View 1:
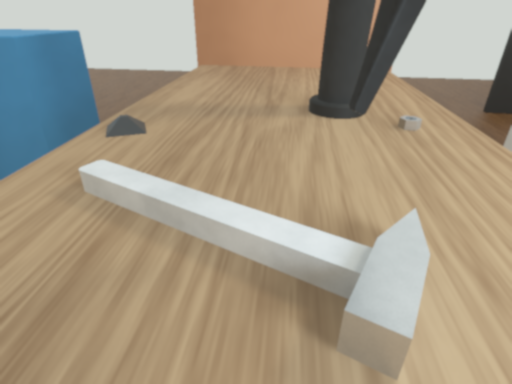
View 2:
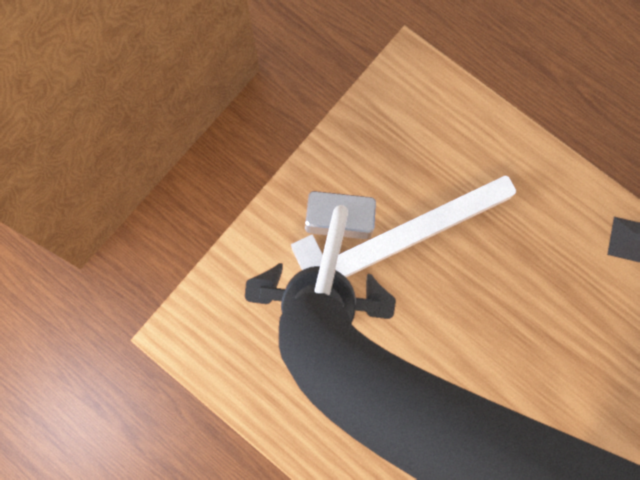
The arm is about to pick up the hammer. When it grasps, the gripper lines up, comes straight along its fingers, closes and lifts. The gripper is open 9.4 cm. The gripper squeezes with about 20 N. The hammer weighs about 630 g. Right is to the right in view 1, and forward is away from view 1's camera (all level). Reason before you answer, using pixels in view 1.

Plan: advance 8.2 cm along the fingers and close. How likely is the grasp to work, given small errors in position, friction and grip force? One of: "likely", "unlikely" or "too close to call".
Open fingertips: (299, 232) and (420, 350)
Their height above the table: 1.9 cm
Way in: a finger hits the hammer at (306, 226).
Answer: unlikely
